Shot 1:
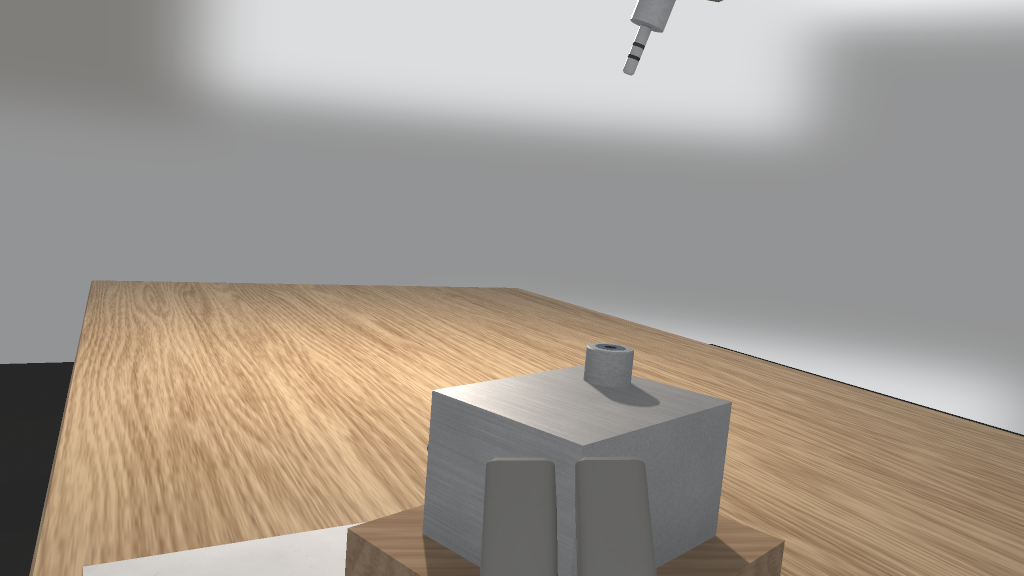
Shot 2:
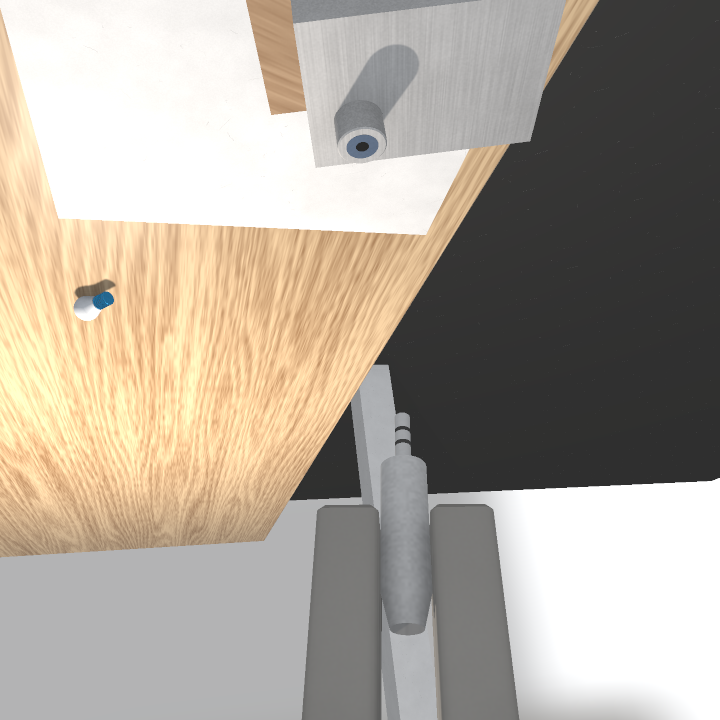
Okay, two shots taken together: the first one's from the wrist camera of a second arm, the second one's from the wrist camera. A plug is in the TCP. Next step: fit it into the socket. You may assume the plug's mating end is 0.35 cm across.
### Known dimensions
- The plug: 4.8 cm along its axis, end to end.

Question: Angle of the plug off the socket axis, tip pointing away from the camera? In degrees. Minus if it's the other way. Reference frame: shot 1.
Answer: +4
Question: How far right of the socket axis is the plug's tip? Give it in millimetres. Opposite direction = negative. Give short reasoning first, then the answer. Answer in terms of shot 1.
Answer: Tip at [627, 73], socket at [610, 347]
Gap along the axis ≈ 79.6 mm
Pushed straight in, it lands at [601, 345]
Its miss has a component of 9.6 px left
Scale that way ≈ 3.38 px/mm
Offset = 9.6 / 3.38 = 2.8 mm
Answer: -2.8
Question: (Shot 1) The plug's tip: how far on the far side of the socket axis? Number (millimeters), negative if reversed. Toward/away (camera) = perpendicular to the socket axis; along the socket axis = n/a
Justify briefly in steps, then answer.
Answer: Shot 1: tip at [627, 73], socket at [610, 347]
Shot 2: tip at [402, 415], socket at [362, 146]
Let g be the gap along the axis, d the offset away from shot 1's camera, and s the offset to the right in shot 1
s ≈ -2.9 mm
In shot 1 it looks 78.6 mm out along the axis: 0.98 g + 0.18 d = 78.6
In shot 2 it looks -0.3 mm across the axis (right is positive): -0.85 d - 0.53 s = -0.3
Solving: g = 79.8 mm, d = 2.2 mm
Answer: +2.2
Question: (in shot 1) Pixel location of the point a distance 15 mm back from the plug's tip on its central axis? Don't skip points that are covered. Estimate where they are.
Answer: [648, 22]
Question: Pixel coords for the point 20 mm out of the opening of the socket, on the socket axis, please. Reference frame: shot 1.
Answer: [617, 280]
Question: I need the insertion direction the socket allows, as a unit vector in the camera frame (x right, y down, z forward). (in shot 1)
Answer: [-0.08, 0.99, 0.12]
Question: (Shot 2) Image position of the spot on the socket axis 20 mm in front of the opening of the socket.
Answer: [371, 203]
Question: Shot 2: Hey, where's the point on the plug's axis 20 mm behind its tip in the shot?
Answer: [403, 491]
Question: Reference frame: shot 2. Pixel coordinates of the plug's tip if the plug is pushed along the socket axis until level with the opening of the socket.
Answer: [362, 155]
